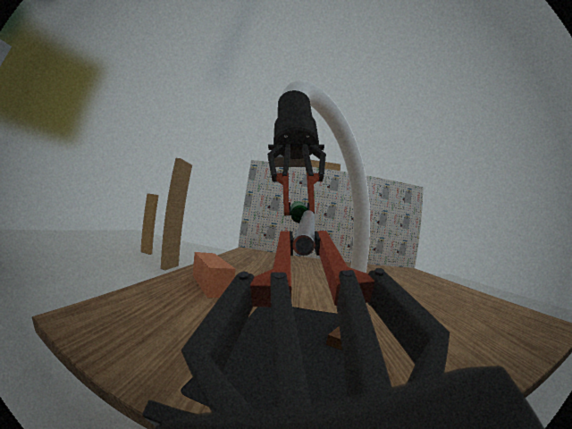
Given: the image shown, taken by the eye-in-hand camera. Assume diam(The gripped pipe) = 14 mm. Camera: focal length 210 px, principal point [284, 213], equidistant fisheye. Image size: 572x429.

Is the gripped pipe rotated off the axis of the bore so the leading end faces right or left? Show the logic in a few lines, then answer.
Leading end at [308, 216]
50 mm back along its center line: [307, 223]
If it were straight, that would be at [313, 226]
The difference has a component of 6.4 px left
At about 1.03 px/mm, that's 6.4 / 1.03 = 6.2 mm
Its back end leans asin(6.2 / 50) = 7° that way, so its leading end points right
So: right
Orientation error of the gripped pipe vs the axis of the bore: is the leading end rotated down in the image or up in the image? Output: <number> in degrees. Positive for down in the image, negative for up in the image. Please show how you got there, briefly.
Leading end at [308, 216]
50 mm back along its center line: [307, 223]
If it were straight, that would be at [313, 226]
The difference has a component of 2.8 px up in the image
At about 1.01 px/mm, that's 2.8 / 1.01 = 2.8 mm
Its back end leans asin(2.8 / 50) = 3° that way, so its leading end points down in the image
So: 3
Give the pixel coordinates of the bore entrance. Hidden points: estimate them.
[299, 214]
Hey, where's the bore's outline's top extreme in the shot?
[300, 207]
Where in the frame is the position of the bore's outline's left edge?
[292, 214]
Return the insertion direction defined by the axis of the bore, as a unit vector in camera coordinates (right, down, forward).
[0.01, -0.19, 0.98]
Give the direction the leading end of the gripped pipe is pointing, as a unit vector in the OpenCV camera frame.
[0.14, -0.13, 0.98]
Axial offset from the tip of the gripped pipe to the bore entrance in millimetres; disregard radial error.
Can't tell exactly when looking along the axis: roughly 0 to 16 mm. A side view would settle it.
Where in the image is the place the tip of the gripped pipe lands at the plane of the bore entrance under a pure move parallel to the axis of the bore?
[307, 214]
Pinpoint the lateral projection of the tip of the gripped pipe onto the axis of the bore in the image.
[300, 215]
